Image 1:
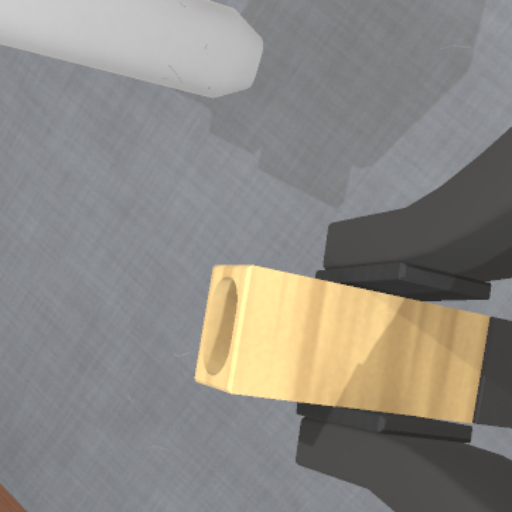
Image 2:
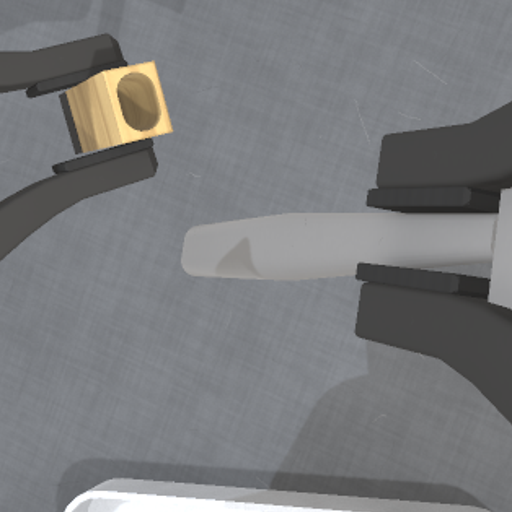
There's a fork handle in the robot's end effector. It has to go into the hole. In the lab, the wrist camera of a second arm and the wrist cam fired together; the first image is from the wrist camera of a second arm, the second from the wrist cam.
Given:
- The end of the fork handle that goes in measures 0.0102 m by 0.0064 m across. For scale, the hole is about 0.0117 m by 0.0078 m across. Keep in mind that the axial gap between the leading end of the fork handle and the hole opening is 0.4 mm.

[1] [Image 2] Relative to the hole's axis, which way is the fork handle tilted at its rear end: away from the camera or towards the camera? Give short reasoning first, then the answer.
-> Leading end at [192, 251]
50 mm back along its center line: [282, 247]
If it were straight, that would be at [297, 265]
The difference has a component of 13.1 px towards the camera
At about 5.93 px/mm, that's 13.1 / 5.93 = 2.2 mm
Its rear end leans asin(2.2 / 50) = 3° that way, so its leading end points away from the camera
=> Towards

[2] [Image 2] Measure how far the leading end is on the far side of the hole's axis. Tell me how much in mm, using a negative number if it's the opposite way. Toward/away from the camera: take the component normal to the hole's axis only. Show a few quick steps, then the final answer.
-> Image 2: leading end at [192, 251], hole at [139, 101]
Image 1: leading end at [252, 62], hole at [219, 325]
Let g be the gap along the axis, d the offset away from image 2's camera, and s the offset downward in image 2
s ≈ 30.7 mm
In image 2 it looks -1.4 mm out along the axis: 0.29 g + 0.92 d - 0.28 s = -1.4
In image 1 it looks 1.4 mm out along the axis: 0.92 g + 0.4 d - 0.07 s = 1.4
Solving: g = 0.5 mm, d = 7.7 mm
=> 7.7

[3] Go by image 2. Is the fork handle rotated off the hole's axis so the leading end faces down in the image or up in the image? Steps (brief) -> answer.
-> Leading end at [192, 251]
50 mm back along its center line: [282, 247]
If it were straight, that would be at [297, 265]
The difference has a component of 20.3 px up in the image
At about 6.43 px/mm, that's 20.3 / 6.43 = 3.2 mm
Its rear end leans asin(3.2 / 50) = 4° that way, so its leading end points down in the image
=> Down

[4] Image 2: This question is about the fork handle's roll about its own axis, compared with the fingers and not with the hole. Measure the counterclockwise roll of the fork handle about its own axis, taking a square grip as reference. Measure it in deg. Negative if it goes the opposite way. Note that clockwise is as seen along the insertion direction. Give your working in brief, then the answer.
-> Across its leading end, its midline runs from [190, 265] to [195, 236]
Square in the fingers, that would run from [190, 265] to [194, 236]
So it's rolled about 1° clockwise
=> -1

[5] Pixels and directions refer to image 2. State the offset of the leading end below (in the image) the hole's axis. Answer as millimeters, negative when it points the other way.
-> 30.7

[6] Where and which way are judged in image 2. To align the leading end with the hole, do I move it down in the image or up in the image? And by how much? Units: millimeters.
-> Up, 30.7 mm

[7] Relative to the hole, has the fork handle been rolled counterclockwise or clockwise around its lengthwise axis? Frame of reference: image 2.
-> Clockwise

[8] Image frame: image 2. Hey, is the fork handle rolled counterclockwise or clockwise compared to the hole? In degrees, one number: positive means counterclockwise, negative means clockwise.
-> -26
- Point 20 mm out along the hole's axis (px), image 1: [45, 296]
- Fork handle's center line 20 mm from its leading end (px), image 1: [86, 14]
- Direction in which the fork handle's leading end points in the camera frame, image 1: [0.86, 0.07, 0.51]
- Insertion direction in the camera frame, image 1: [0.86, 0.14, 0.48]
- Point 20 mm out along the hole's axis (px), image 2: [170, 90]
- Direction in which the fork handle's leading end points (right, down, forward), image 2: [-0.43, 0.03, 0.90]
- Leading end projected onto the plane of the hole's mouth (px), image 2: [192, 251]
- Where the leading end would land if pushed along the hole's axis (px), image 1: [254, 63]

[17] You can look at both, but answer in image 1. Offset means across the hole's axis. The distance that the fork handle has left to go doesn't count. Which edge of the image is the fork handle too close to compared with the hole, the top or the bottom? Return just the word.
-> top

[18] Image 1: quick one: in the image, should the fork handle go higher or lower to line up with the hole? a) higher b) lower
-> b
